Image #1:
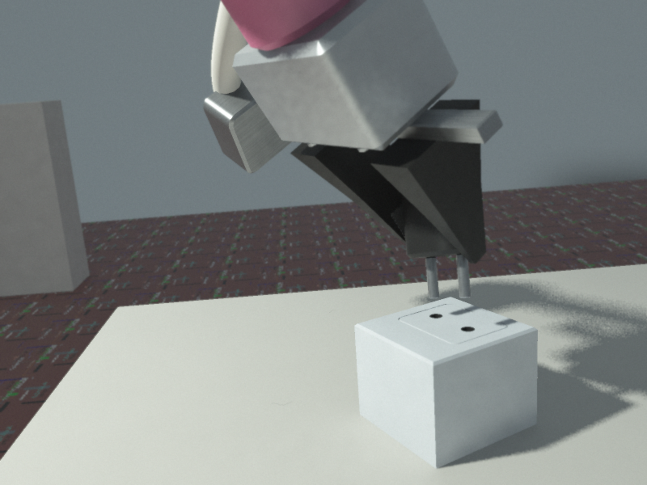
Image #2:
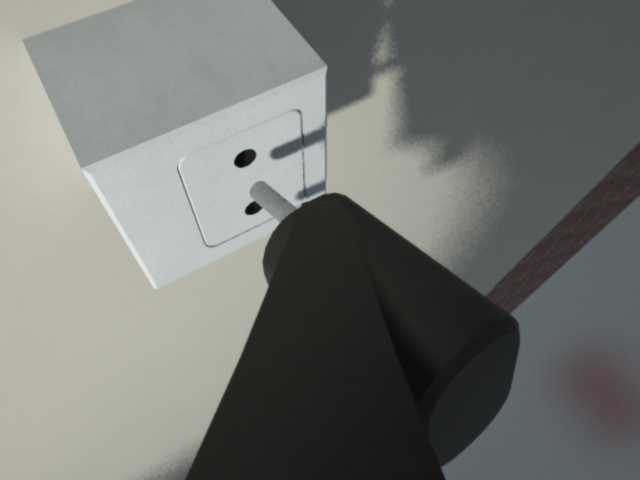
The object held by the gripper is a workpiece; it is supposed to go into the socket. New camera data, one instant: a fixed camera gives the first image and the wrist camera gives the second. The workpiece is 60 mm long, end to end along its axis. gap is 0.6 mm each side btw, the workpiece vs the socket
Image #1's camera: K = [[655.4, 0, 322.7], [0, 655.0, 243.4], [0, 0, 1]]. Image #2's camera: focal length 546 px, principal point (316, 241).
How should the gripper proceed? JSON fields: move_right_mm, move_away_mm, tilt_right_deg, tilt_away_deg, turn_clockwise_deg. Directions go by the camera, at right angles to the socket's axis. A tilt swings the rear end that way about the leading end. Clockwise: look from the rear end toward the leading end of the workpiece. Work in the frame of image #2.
{"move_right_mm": 1.2, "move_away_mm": -0.1, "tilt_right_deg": -11, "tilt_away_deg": 13, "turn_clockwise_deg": 0}
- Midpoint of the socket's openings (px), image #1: (451, 322)
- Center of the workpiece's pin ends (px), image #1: (449, 298)
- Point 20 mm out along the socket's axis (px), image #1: (450, 274)
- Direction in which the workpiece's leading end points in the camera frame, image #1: [0.08, 1.00, -0.06]
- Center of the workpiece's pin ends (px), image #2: (267, 220)
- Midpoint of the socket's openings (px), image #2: (250, 184)
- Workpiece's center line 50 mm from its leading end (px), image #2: (429, 365)
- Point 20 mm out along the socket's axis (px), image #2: (291, 248)
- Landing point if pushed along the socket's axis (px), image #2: (246, 187)
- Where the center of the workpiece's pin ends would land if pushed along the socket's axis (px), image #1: (449, 323)
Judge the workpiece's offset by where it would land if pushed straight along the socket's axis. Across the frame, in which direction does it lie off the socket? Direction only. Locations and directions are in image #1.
left
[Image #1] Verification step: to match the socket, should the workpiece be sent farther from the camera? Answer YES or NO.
YES
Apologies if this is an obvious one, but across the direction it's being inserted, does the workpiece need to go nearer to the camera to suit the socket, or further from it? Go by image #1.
further
